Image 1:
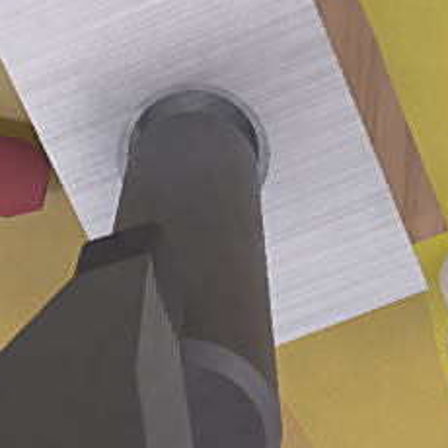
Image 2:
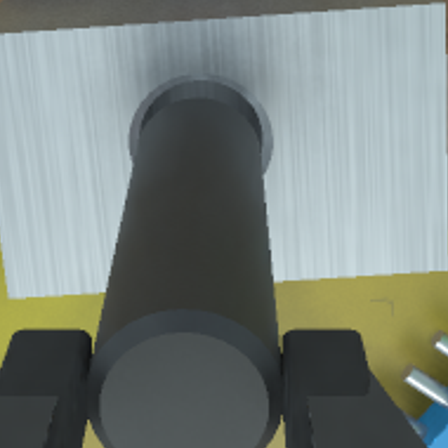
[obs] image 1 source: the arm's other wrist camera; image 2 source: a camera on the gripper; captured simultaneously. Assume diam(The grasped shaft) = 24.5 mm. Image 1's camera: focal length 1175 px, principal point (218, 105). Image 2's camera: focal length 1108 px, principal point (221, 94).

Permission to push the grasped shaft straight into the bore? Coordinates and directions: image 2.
Yes. It's lined up and straight, so push it straight in.
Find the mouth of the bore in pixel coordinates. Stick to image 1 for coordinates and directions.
(193, 156)
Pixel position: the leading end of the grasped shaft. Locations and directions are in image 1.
(192, 171)
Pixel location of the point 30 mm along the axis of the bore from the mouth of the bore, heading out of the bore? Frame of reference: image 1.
(189, 217)
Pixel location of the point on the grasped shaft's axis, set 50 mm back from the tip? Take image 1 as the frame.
(185, 291)
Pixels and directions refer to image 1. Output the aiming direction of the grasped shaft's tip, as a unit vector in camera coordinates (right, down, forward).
[0.00, -0.29, 0.96]
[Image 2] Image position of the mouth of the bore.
(200, 142)
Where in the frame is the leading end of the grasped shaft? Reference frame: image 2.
(198, 154)
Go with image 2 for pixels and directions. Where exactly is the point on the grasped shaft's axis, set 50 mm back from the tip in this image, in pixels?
(192, 266)
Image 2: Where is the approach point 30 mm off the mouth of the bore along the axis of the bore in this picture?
(197, 199)
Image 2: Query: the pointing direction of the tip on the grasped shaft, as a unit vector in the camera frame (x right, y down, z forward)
[0.00, -0.29, 0.96]
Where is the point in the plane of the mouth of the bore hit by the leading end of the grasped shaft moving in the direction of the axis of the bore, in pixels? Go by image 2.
(199, 142)
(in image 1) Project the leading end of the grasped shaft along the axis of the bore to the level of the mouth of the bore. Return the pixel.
(193, 158)
